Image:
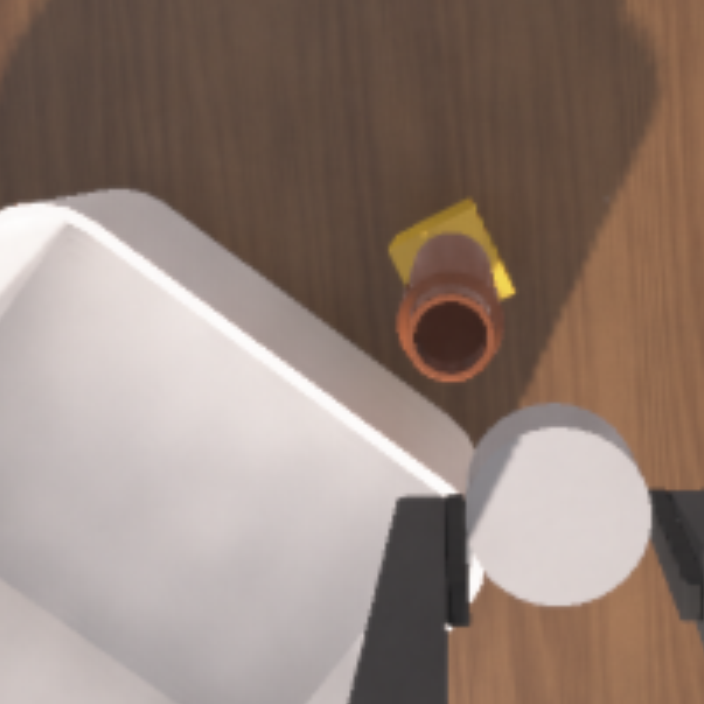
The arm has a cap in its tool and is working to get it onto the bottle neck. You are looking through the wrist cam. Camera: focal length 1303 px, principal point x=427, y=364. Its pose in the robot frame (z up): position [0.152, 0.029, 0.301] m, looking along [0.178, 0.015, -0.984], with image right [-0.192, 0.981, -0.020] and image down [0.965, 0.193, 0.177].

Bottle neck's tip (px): x=450, y=337
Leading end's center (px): x=551, y=486
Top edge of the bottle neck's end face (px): x=450, y=293
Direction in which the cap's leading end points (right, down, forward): [0.04, -0.19, 0.98]
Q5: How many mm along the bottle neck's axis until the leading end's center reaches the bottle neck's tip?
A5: Can't tell exactly from nearly end-on: about 42 to 62 mm. A look from the side would help.
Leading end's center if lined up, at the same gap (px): x=449, y=424
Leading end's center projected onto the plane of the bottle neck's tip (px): x=523, y=382
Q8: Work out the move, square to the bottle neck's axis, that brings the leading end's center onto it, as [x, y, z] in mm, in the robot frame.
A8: [-4.5, -12.0, 0.0]
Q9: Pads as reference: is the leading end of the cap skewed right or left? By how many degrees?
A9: Right, 2 degrees
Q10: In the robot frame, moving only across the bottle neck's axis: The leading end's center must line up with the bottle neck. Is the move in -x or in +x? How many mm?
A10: -x, 4.5 mm
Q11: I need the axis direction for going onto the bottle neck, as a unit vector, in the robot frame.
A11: [0.00, 0.00, -1.00]
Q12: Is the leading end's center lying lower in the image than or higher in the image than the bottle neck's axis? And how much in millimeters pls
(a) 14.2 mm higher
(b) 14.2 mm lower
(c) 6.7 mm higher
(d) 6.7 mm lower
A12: d
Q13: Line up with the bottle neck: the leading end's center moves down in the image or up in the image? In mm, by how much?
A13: Up, 6.7 mm
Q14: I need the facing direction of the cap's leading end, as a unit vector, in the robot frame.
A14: [-0.02, 0.02, -1.00]
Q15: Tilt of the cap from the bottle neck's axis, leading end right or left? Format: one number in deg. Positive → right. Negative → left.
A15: 1
